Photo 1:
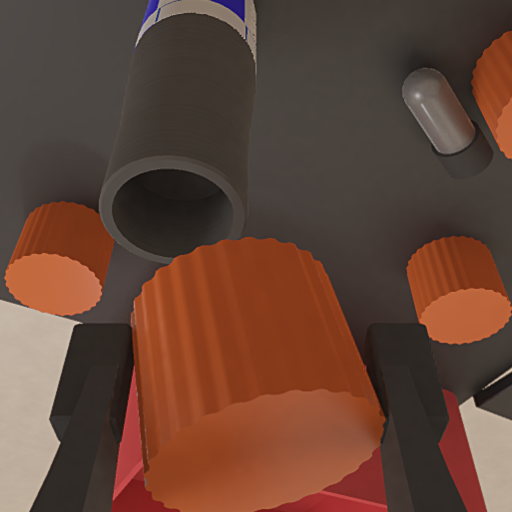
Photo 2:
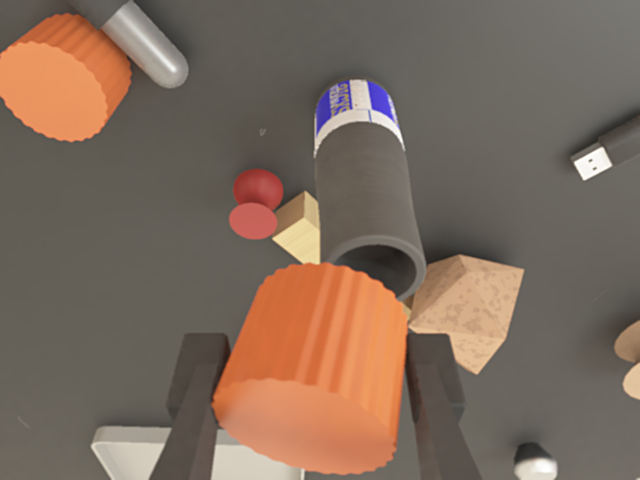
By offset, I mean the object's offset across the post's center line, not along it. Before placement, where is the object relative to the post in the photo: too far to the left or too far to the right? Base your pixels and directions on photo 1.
It's too far to the right.
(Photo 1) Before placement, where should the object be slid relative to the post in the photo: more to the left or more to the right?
It should be slid more to the left.
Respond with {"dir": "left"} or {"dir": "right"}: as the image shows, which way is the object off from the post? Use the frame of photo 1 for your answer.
{"dir": "right"}
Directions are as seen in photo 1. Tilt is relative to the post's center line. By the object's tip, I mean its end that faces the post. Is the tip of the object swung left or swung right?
It's swung left.
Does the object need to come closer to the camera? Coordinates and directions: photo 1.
Yes.
